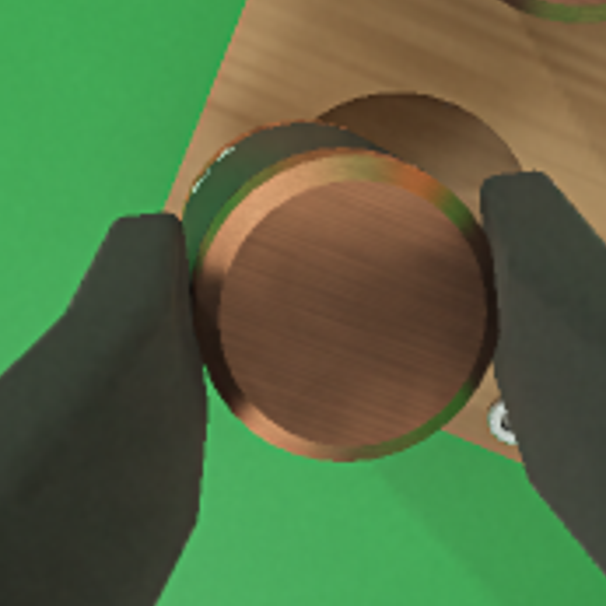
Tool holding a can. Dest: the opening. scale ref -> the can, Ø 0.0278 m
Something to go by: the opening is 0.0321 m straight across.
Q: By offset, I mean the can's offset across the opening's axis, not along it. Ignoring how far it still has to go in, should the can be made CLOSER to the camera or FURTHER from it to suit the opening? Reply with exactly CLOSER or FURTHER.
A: CLOSER

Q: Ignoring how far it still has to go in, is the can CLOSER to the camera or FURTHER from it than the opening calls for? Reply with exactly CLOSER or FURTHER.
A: FURTHER

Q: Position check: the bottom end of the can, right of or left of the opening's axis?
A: left

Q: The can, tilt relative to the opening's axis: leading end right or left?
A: left

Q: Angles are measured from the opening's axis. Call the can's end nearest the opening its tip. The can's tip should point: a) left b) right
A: b

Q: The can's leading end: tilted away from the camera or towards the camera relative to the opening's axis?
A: away

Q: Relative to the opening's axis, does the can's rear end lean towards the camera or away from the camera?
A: towards

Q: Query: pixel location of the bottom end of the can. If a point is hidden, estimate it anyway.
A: (296, 236)

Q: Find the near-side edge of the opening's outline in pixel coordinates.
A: (438, 98)

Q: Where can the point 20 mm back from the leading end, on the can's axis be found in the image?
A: (317, 265)

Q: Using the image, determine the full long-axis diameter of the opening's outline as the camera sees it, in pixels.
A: 270

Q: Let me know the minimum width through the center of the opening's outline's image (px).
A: 255

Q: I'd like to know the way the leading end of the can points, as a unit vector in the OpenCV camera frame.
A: [-0.16, -0.09, 0.98]

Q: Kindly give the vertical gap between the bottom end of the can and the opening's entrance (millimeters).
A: 3.6

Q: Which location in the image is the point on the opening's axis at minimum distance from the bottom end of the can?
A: (397, 233)

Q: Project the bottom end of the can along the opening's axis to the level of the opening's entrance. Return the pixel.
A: (300, 227)
